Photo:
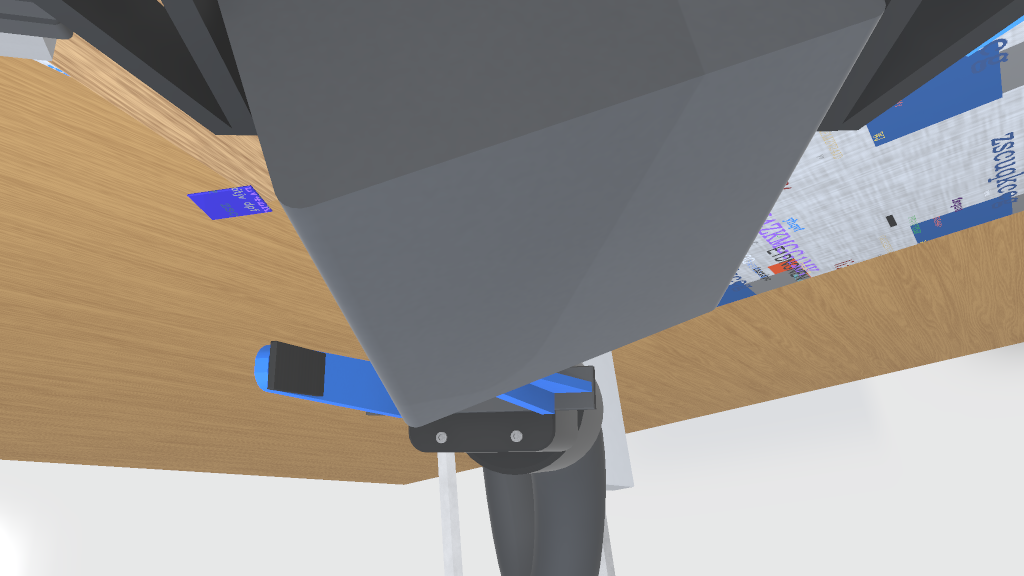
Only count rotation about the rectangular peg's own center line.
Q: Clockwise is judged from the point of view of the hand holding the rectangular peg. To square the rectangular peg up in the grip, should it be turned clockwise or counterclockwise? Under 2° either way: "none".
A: clockwise

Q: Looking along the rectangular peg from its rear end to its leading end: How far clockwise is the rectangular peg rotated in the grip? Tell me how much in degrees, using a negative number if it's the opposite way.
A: -22

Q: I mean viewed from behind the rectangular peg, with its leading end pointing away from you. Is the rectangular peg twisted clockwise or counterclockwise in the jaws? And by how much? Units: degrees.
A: 22° counterclockwise

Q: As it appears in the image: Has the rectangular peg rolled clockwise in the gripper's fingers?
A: no
